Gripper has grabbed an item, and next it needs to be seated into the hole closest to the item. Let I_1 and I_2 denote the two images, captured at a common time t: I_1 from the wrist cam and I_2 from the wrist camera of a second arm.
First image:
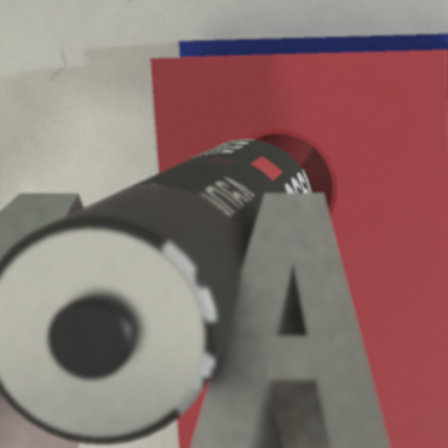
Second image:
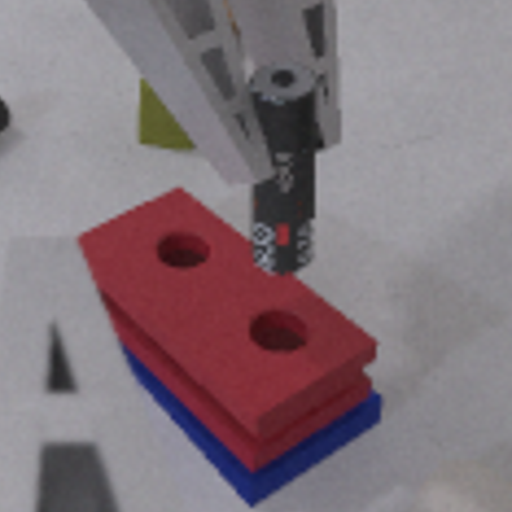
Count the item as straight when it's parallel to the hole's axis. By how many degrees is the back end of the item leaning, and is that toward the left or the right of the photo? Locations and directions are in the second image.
3°, toward the left.
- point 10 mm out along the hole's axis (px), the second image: [281, 301]
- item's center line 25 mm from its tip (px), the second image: [283, 173]
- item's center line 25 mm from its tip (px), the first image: [195, 249]

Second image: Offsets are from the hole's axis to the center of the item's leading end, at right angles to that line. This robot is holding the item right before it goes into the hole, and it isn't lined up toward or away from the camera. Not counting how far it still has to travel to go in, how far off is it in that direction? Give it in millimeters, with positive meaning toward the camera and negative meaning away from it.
+4 mm

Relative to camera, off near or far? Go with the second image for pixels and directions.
Near

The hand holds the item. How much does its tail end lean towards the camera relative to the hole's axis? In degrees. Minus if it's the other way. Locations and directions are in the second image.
2
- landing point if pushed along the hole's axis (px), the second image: [276, 340]
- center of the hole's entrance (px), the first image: [278, 187]
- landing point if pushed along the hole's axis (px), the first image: [299, 170]
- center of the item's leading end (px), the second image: [282, 254]
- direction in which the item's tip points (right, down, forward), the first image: [-0.04, -0.15, 0.99]
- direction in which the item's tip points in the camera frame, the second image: [0.09, 0.73, 0.67]

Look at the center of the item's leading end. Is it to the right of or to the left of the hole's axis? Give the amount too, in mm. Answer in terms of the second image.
1 mm left
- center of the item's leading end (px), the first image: [248, 203]
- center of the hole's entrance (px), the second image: [279, 329]

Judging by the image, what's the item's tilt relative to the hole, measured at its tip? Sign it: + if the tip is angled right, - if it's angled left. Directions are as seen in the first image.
-4°
